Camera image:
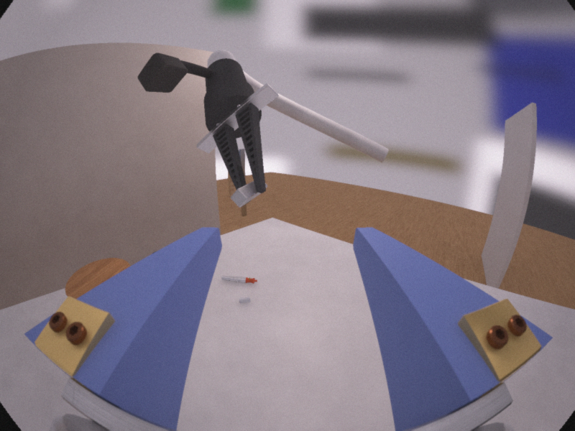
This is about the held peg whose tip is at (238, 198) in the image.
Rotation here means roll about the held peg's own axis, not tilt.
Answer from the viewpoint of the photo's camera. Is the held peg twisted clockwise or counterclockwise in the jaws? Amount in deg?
12° counterclockwise
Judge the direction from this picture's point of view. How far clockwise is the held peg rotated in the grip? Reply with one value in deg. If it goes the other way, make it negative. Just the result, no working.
-12
